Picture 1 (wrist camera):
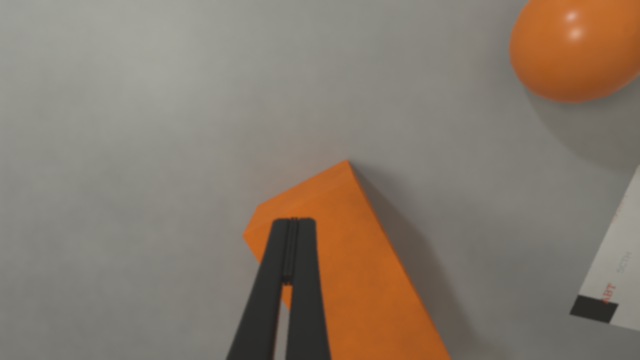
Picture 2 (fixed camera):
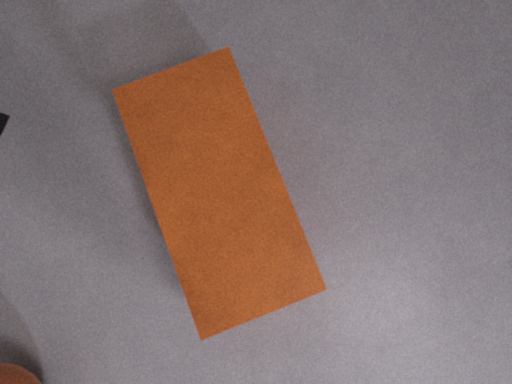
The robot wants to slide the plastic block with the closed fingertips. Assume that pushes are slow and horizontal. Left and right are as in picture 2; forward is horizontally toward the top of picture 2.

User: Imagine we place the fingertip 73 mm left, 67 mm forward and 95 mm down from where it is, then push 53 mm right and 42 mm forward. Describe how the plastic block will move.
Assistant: It slides, and turns clockwise by about 40° (seen from above).
